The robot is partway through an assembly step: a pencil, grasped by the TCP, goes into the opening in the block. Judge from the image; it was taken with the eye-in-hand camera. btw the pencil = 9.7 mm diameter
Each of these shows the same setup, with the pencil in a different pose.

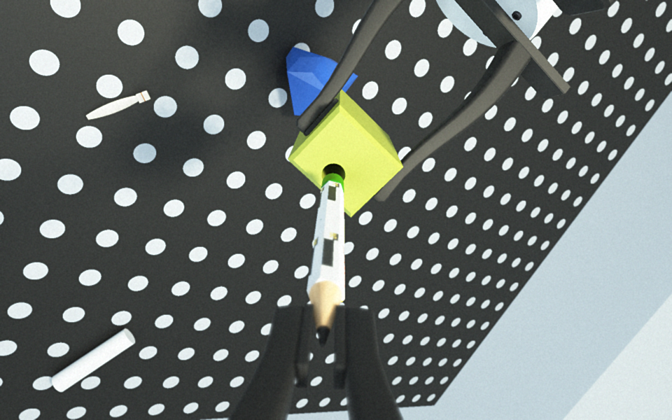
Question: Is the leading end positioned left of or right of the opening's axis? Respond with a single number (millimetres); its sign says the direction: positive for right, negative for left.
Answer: 0

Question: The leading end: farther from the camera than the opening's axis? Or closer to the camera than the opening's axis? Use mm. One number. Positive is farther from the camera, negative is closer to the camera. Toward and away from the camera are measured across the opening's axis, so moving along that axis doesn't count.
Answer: 0
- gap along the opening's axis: 14 mm

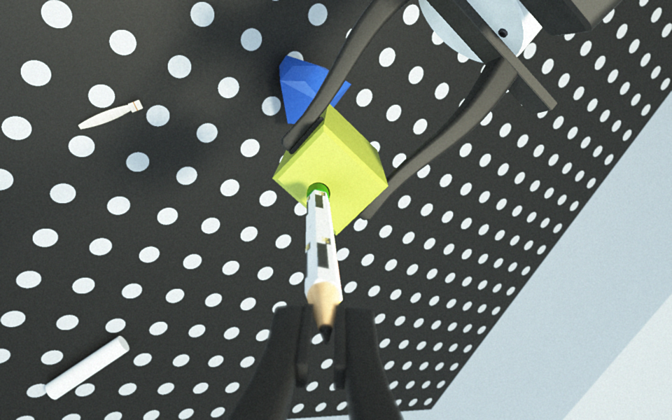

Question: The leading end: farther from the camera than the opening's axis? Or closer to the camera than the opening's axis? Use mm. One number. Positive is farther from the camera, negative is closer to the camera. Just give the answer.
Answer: -4
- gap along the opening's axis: 11 mm

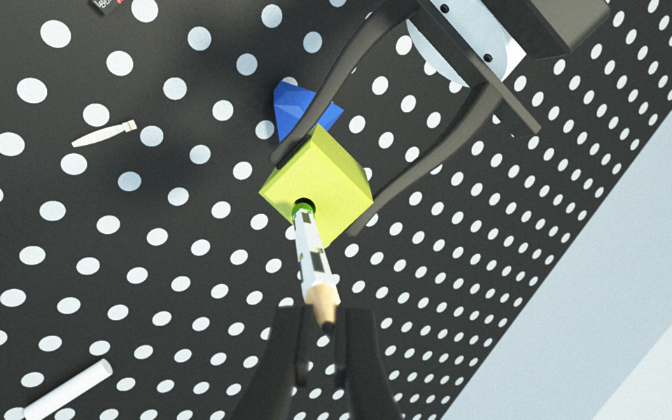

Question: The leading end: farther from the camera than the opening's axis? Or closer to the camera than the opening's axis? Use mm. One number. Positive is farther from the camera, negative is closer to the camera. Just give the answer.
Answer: -1
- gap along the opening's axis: 11 mm

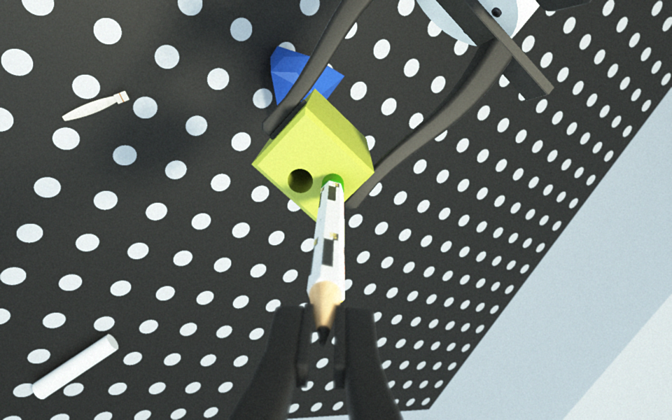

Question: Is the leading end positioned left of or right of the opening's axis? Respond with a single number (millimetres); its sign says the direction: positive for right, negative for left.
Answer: 14
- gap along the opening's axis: 0 mm

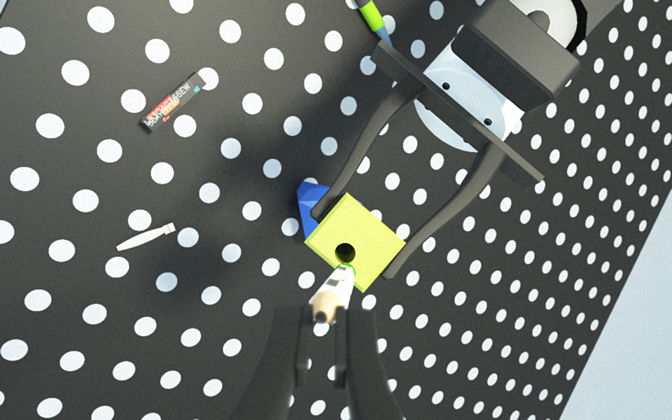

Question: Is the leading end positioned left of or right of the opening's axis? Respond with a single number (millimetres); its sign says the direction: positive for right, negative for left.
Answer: 0

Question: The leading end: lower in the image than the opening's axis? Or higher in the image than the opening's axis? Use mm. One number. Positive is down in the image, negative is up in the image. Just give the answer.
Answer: 5

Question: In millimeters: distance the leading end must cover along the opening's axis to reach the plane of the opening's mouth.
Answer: Hard to tell from nearly end-on: probably 15 to 42 mm. A look from the side would settle it.
